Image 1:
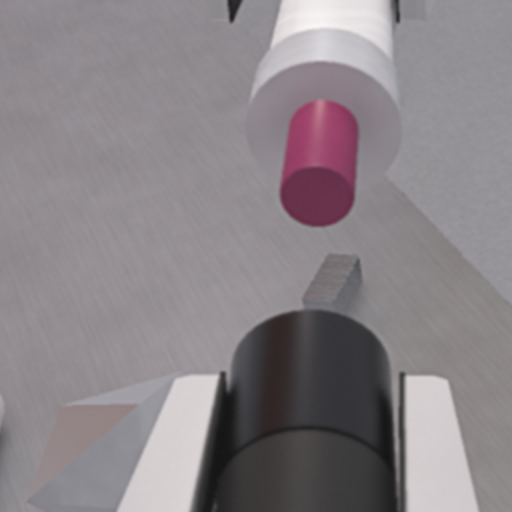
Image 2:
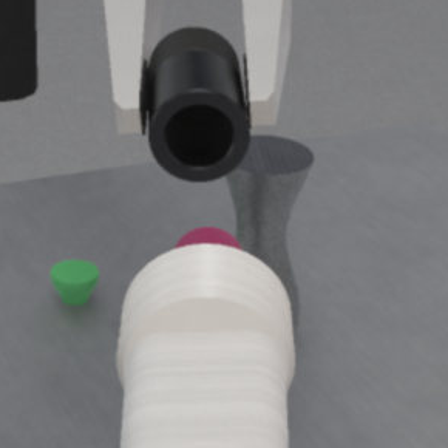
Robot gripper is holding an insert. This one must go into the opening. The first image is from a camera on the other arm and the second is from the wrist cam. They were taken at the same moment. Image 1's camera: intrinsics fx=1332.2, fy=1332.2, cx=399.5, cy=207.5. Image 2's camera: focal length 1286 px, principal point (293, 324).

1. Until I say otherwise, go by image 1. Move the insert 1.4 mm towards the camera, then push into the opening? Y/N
No. Tilt the insert's tail end 2° left, pivoting on its leading end. Then make that move, and guide it straight in.
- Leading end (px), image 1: (316, 197)
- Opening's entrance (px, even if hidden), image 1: (310, 371)
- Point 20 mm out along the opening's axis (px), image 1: (313, 268)
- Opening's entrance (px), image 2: (199, 137)
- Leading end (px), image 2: (208, 256)
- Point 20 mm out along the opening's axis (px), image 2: (203, 189)
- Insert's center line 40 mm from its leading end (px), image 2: (205, 412)
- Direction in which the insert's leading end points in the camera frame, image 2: [-0.05, -0.52, 0.85]
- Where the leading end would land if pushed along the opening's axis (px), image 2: (199, 145)
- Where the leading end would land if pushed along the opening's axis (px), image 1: (312, 382)
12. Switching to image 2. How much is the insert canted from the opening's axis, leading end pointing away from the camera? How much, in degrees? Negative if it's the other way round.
1
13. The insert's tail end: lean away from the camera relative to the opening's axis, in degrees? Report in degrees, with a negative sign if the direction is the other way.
-1
